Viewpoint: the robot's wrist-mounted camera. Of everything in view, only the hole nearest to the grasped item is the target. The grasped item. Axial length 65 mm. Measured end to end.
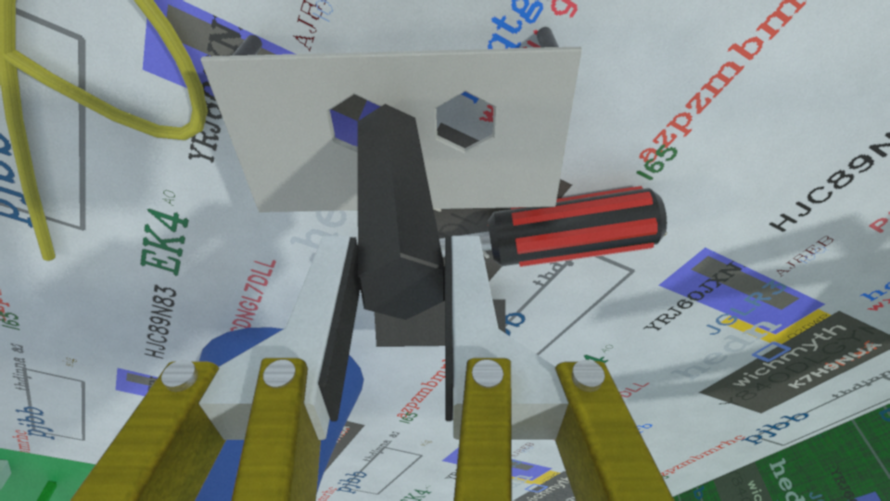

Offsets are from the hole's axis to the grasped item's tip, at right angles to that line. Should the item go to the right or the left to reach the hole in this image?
The left
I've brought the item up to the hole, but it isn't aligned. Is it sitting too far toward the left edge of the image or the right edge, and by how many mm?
The right edge, 8.7 mm
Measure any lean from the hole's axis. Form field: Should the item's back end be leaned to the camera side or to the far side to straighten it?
The back end should be leaned 4° to the far side.
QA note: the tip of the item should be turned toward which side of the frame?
Right
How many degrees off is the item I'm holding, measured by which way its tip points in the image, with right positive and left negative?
-7°
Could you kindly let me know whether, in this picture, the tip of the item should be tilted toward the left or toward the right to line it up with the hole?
The tip should be tilted toward the right.
